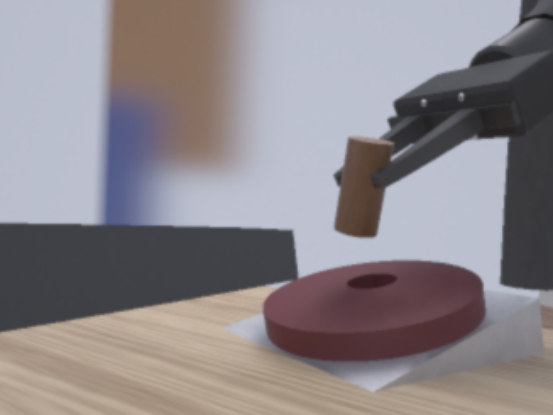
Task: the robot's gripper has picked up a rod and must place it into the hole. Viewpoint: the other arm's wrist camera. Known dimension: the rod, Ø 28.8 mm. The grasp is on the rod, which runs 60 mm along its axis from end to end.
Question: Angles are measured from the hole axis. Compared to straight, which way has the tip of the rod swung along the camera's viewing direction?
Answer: Away from the camera
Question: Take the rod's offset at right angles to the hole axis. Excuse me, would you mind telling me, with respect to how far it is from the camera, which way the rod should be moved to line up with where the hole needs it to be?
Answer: Nearer the camera
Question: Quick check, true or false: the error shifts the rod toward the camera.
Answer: False
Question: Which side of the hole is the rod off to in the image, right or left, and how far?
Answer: Left, 6.0 mm
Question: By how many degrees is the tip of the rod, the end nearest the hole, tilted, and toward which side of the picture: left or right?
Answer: 17° to the left
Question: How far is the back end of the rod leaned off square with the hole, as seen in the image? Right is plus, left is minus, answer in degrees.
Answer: 17°
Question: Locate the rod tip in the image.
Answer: (355, 231)
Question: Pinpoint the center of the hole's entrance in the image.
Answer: (371, 280)
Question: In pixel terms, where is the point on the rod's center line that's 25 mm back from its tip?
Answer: (361, 194)
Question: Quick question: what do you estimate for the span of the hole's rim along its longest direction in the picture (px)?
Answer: 51
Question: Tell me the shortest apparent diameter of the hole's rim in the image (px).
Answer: 15
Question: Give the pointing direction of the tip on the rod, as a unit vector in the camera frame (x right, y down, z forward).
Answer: [-0.13, 0.96, 0.26]
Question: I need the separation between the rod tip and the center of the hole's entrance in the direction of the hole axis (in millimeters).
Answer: 30.8
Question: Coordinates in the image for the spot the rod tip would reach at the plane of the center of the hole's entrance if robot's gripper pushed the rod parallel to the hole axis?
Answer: (361, 276)
